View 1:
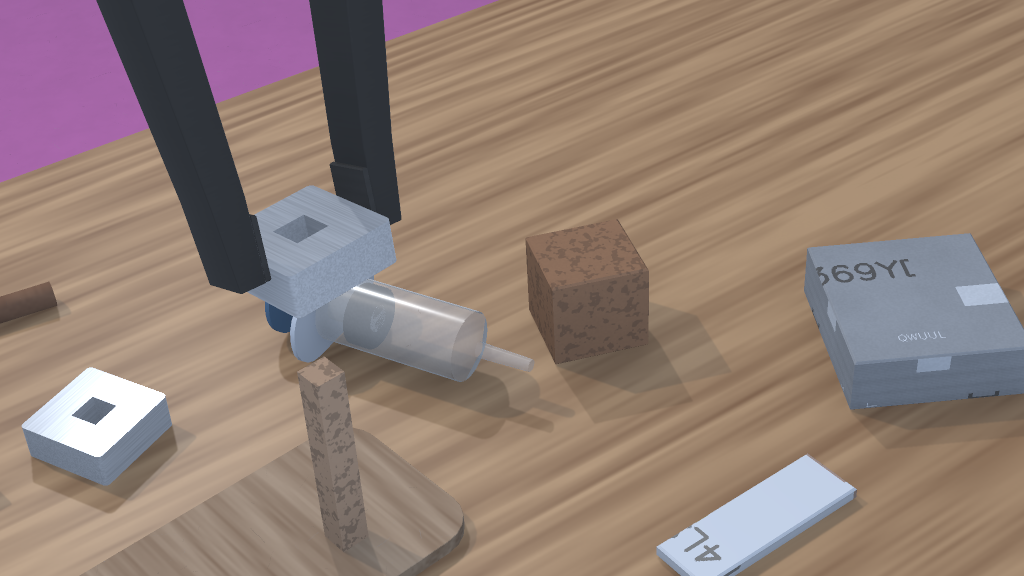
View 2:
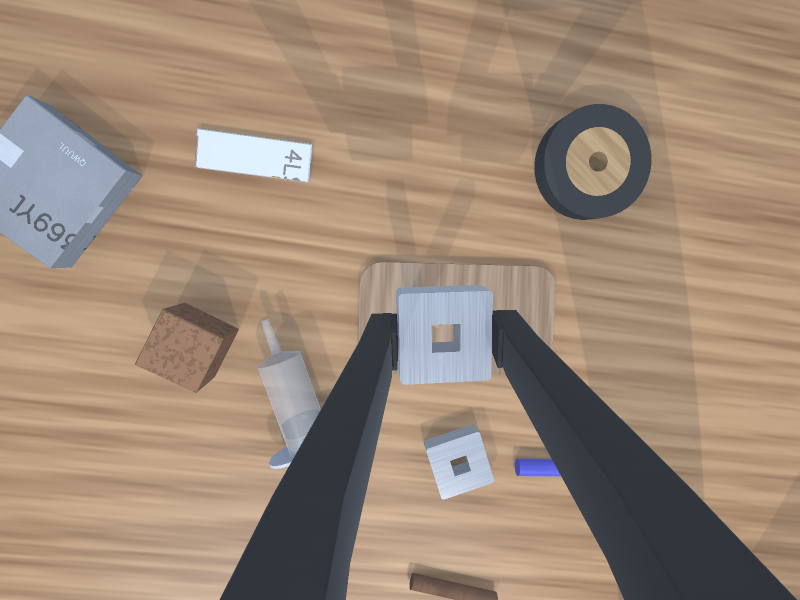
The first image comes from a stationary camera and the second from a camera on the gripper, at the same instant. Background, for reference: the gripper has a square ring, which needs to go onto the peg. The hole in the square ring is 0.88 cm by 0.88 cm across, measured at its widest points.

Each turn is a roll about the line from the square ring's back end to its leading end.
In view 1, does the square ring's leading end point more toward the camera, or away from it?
away
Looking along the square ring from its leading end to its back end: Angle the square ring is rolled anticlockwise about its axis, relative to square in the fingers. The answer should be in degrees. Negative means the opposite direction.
0.6
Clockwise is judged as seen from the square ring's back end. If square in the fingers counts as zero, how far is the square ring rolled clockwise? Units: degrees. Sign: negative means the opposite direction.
0.6
